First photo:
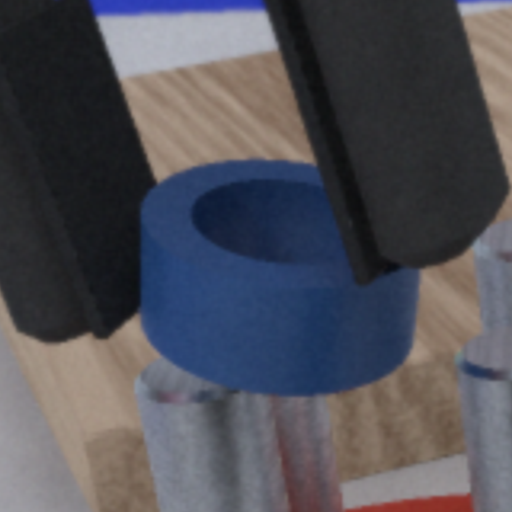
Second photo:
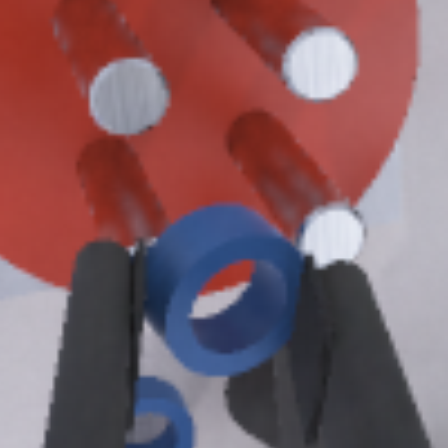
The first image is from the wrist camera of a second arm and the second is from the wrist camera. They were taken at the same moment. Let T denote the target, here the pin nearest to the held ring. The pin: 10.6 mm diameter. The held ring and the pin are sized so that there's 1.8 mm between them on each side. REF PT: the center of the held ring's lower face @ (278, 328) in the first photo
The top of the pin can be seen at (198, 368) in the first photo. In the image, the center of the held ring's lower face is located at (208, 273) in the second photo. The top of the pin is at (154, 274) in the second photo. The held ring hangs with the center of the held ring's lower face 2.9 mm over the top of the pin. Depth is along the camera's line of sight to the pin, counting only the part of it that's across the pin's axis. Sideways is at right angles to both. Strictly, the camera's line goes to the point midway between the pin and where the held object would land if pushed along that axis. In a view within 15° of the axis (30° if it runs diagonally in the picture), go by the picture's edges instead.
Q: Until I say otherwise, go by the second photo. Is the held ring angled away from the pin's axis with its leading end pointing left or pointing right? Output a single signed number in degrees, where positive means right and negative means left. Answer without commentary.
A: -10
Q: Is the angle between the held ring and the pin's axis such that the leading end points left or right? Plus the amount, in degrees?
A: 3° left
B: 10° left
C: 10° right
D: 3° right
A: B
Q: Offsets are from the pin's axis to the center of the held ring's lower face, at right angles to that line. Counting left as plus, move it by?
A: 7 mm
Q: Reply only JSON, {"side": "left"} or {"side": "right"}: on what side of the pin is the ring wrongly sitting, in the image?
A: {"side": "right"}
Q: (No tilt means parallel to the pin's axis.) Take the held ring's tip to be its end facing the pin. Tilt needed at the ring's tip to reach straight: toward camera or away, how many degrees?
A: Away, 9°
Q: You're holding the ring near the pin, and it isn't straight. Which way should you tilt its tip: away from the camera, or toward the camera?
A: away
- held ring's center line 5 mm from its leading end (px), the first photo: (281, 271)
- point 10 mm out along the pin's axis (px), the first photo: (175, 249)
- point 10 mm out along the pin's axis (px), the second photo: (169, 308)
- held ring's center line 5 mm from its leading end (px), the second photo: (224, 291)
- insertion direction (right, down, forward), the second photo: [-0.18, -0.51, 0.84]
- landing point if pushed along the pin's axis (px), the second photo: (203, 264)
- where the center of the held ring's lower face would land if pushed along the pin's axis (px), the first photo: (284, 362)
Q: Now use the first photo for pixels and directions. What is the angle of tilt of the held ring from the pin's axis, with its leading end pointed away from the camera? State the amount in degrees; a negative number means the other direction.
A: 9
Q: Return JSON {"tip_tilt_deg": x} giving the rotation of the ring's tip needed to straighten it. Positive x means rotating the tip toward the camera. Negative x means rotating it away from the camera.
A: {"tip_tilt_deg": 9}
